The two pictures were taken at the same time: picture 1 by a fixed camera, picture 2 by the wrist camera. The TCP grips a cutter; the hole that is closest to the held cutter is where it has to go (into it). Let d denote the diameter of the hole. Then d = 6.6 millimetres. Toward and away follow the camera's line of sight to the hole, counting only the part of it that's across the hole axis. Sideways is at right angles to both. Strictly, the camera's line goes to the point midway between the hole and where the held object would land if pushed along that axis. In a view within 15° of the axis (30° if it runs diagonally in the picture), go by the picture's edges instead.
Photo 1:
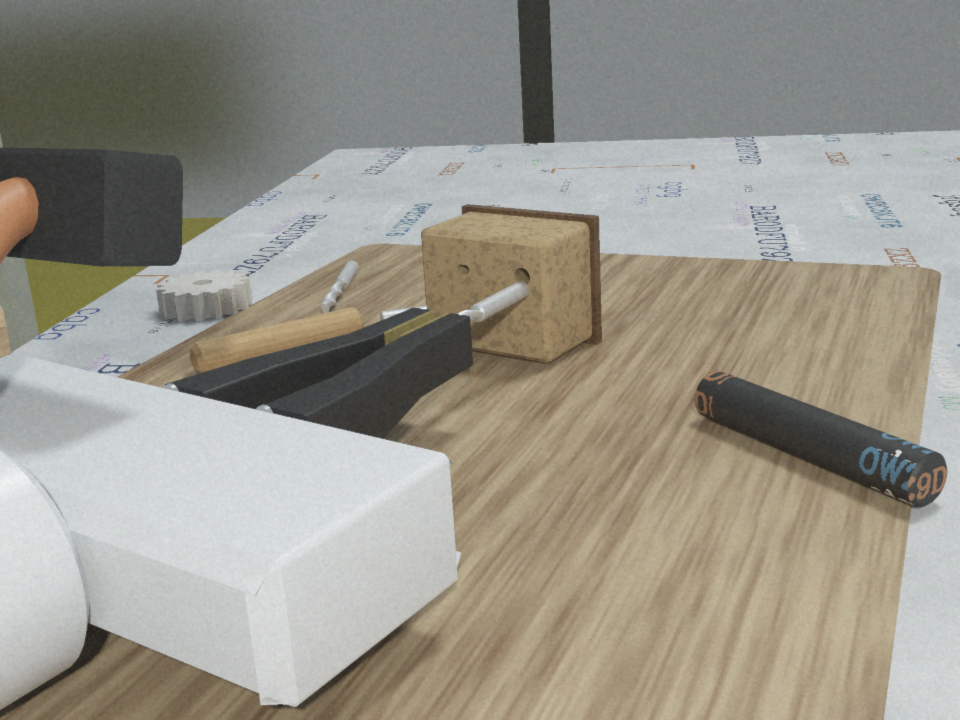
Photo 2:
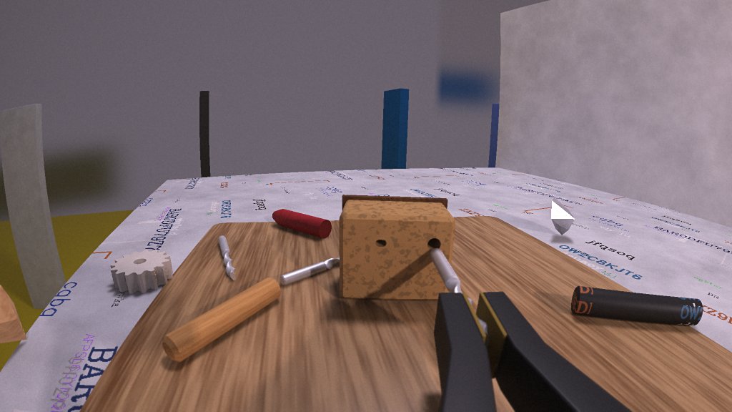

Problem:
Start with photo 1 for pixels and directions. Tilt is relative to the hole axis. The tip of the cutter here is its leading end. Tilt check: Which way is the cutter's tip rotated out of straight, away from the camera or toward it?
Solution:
The tip is rotated 3° away from the camera.
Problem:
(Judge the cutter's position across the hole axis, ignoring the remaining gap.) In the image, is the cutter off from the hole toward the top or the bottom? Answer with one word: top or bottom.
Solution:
bottom
